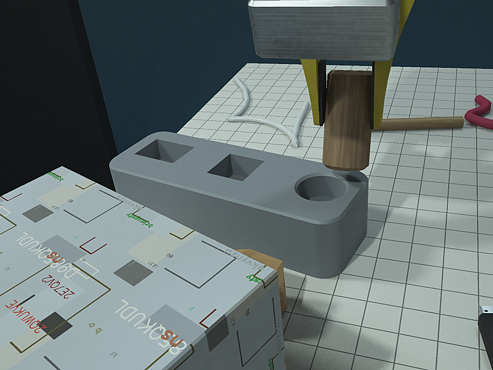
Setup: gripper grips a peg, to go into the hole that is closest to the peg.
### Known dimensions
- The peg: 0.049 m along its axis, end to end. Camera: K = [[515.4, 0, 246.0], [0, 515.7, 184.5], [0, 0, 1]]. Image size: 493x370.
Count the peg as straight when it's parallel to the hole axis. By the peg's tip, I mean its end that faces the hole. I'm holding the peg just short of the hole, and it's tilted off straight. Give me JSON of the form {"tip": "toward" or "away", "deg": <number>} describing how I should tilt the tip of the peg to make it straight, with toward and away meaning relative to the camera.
{"tip": "away", "deg": 20}

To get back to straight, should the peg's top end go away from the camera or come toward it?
Toward

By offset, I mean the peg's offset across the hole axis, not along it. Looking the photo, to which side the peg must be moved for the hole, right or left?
Left

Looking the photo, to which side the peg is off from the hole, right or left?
Right

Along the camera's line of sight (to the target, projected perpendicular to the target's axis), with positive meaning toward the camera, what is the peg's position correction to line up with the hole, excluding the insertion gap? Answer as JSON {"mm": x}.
{"mm": 4.0}

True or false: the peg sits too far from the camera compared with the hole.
True

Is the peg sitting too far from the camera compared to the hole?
Yes

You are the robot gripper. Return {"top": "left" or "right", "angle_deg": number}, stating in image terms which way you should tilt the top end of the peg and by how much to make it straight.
{"top": "left", "angle_deg": 4}

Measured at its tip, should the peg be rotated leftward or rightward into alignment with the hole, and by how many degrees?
Rightward, 4°
